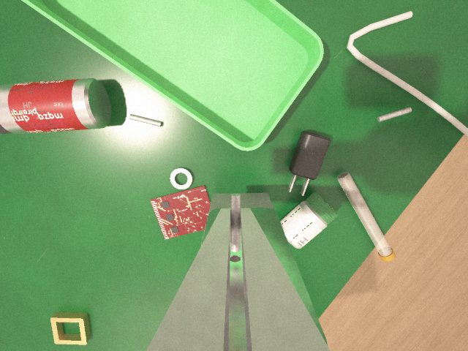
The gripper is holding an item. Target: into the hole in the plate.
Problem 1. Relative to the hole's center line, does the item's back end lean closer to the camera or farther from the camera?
farther
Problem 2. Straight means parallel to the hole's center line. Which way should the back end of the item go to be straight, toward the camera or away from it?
Toward the camera, by 5.0°.
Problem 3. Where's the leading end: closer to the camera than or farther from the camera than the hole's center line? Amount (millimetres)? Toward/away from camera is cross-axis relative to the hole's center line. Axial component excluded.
closer, 0.7 mm
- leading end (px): (235, 249)
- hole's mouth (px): (235, 258)
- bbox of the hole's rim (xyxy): [229, 255, 240, 261]
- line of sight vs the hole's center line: 57.2°
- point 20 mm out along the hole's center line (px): (234, 221)
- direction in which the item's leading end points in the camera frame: [0.00, 0.98, 0.18]
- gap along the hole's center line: 5.3 mm
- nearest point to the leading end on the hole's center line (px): (234, 249)
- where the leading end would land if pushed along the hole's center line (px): (235, 259)
